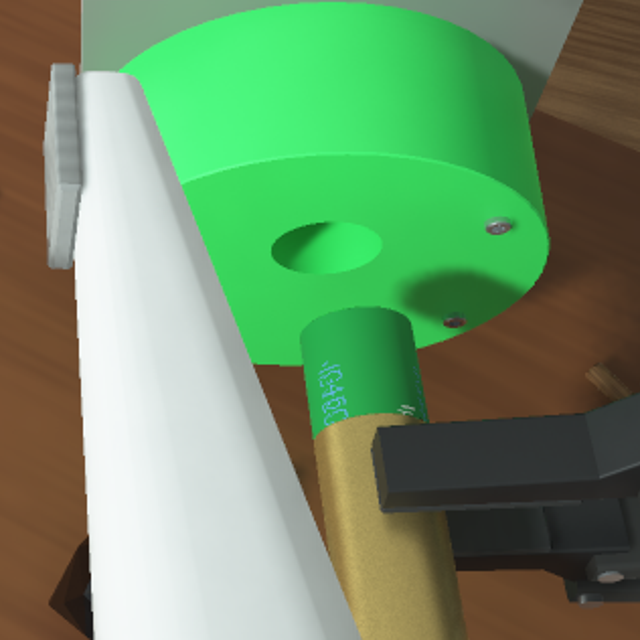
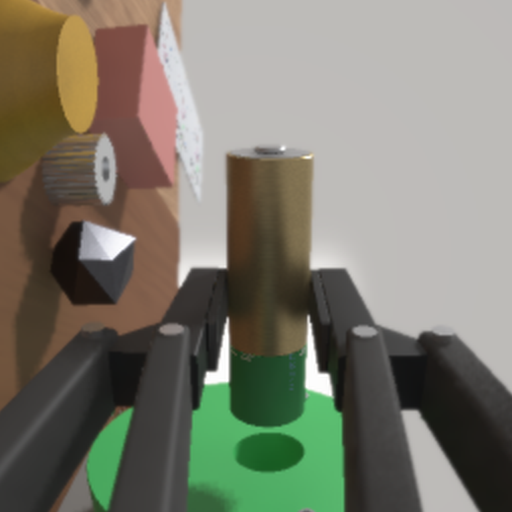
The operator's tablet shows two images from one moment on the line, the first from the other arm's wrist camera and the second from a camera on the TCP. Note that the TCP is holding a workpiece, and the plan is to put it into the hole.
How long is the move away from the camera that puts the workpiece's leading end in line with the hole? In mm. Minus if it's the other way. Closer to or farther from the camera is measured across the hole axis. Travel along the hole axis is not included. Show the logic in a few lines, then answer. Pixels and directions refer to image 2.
Image 2: tip at [267, 407], hole at [268, 451]
Image 1: tip at [355, 331], hole at [326, 248]
Let g be the gap along the axis, d the offset away from image 2's camera, and s the offset to the right in image 2
s ≈ -0.2 mm
In image 2 it looks 12.4 mm out along the axis: 0.82 g + 0.57 d = 12.4
In image 1 it looks 3.9 mm across the axis (right is positive): -0.99 d + 0.14 s = 3.9
Solving: g = 17.9 mm, d = -4.0 mm
Final answer: 4.0
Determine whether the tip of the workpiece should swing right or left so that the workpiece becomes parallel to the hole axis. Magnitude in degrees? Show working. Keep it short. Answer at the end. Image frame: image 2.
Tip at [267, 407]
50 mm back along its center line: [269, 233]
If it were straight, that would be at [263, 231]
The difference has a component of 6.0 px right
At about 4.03 px/mm, that's 6.0 / 4.03 = 1.5 mm
Its back end leans asin(1.5 / 50) = 2° that way, so its tip points left
Final answer: Right, 2°
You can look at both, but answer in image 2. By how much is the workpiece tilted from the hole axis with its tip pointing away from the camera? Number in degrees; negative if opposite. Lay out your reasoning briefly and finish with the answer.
If it were straight, the workpiece would be seen about 60° from end-on
It's seen about 57° from end-on
Its back end leans 60 - 57 = 3° towards the camera, so its tip points away from the camera
Final answer: 3
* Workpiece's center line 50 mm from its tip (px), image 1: [396, 590]
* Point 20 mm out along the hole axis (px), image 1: [335, 342]
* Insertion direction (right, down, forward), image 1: [0.02, -0.85, 0.53]
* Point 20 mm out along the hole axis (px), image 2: [267, 393]
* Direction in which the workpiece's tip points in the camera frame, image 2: [0.00, 0.95, 0.30]
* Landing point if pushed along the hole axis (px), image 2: [268, 458]
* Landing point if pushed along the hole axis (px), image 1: [346, 248]
